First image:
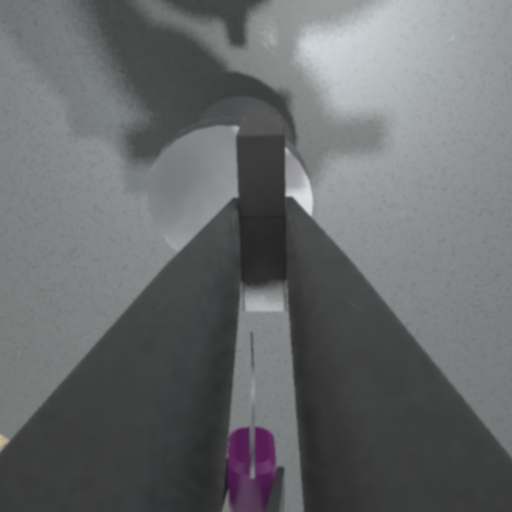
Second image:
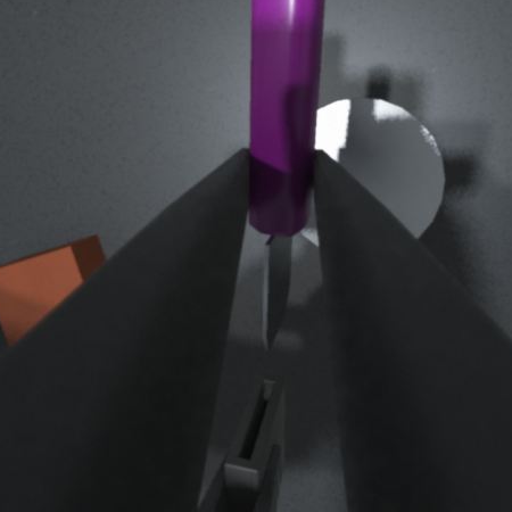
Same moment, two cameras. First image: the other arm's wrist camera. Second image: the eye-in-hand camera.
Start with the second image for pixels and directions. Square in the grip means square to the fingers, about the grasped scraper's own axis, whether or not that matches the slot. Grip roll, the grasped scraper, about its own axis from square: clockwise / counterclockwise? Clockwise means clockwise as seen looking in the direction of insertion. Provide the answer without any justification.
clockwise
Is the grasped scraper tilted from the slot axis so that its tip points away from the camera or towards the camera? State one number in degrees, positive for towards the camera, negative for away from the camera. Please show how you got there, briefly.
If it were straight, the grasped scraper would be seen about 52° from end-on
It's seen about 51° from end-on
Its back end leans 52 - 51 = 1° towards the camera, so its tip points away from the camera
Answer: -1
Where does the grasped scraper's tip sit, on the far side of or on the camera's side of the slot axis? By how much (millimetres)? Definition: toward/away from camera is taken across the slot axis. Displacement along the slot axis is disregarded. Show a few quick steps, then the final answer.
The second image: tip at [276, 332], slot at [257, 415]
The first image: tip at [252, 347], slot at [264, 279]
Let g be the gap along the axis, d the offset away from the second image's camera, and s the offset to the right in the second image
s ≈ 5.4 mm
In the second image it looks 20.1 mm out along the axis: 0.68 g + 0.73 d - 0.02 s = 20.1
In the first image it looks 18.6 mm out along the axis: 0.9 g - 0.42 d - 0.11 s = 18.6
Solving: g = 23.9 mm, d = 5.4 mm
Answer: 5.4 mm to the far side
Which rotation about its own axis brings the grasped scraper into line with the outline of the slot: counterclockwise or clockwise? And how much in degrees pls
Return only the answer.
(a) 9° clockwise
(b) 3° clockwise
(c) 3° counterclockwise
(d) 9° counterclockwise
c
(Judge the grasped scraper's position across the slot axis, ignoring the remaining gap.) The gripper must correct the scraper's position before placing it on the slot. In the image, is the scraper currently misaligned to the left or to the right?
To the right
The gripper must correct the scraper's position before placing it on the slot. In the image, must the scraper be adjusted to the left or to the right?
To the left
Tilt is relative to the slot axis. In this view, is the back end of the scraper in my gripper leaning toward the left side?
No
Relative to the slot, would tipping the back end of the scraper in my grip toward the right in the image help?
No
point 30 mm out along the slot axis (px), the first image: [267, 381]
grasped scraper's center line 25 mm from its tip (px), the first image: [251, 421]
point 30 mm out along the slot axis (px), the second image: [256, 327]
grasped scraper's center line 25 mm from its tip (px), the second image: [279, 253]
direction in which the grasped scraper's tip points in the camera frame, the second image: [-0.03, 0.95, 0.32]
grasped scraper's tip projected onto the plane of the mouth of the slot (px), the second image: [276, 400]
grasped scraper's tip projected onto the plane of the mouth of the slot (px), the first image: [249, 268]
